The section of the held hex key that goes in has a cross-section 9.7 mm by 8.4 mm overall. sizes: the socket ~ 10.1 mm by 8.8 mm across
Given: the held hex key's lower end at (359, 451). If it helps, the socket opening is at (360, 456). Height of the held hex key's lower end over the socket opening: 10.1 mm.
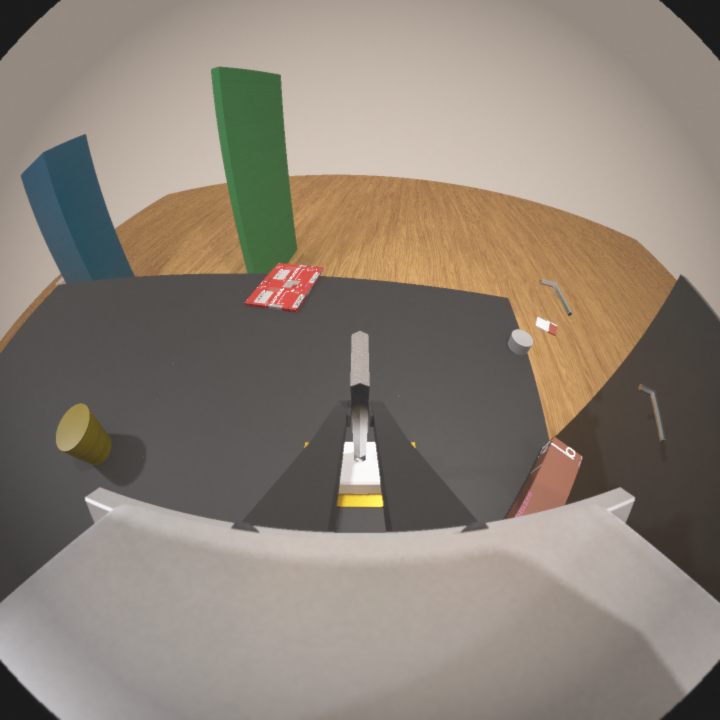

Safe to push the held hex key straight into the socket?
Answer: Yes. It's lined up and straight, so guide it straight in.
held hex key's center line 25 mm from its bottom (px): (359, 435)
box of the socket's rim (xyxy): [353, 450, 366, 463]
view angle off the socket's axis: 22°
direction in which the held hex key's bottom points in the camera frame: [0.00, 0.66, 0.75]
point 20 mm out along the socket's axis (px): (360, 445)
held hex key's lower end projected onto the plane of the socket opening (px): (359, 456)
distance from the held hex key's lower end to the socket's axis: 0 mm
